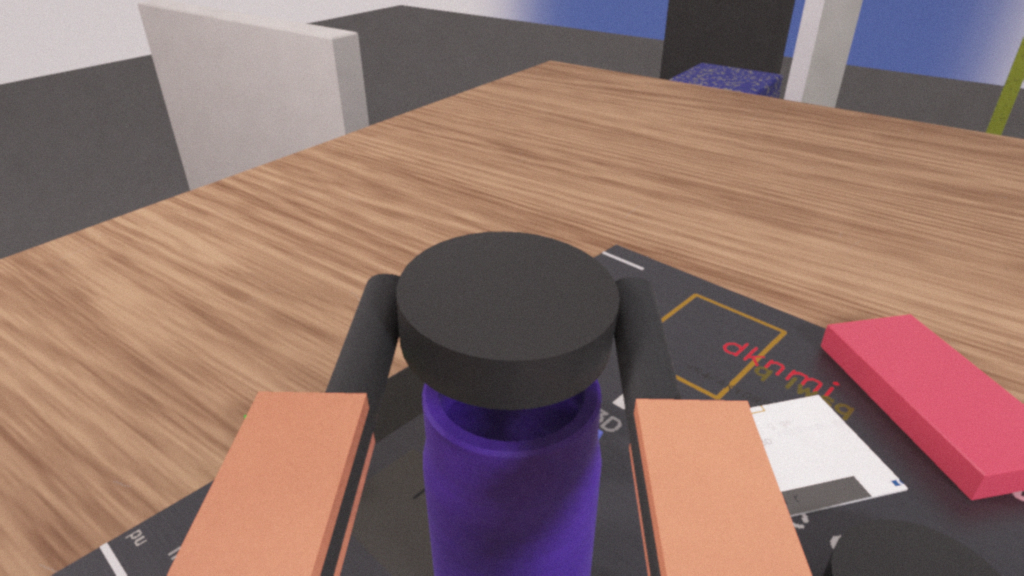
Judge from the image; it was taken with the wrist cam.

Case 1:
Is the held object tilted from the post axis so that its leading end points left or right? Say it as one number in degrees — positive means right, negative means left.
-3

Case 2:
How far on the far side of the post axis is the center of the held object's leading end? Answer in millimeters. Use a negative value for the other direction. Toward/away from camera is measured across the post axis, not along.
1

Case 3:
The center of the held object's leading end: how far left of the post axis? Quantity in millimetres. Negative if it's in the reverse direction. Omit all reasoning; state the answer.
1

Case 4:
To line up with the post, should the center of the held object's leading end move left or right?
Right

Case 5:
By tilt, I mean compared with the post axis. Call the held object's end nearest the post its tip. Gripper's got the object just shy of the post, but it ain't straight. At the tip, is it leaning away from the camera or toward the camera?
Away

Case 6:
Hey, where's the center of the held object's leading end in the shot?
x=506, y=334

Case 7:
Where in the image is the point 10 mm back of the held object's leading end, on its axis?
x=507, y=302

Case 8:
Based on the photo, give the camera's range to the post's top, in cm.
17.7 cm

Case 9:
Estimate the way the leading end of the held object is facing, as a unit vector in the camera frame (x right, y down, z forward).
[-0.05, 0.82, 0.57]

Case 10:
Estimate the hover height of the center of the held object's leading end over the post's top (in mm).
17 mm

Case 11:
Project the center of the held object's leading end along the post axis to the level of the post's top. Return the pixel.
x=506, y=386

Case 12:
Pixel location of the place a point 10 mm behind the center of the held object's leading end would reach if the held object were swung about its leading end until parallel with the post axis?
x=505, y=301
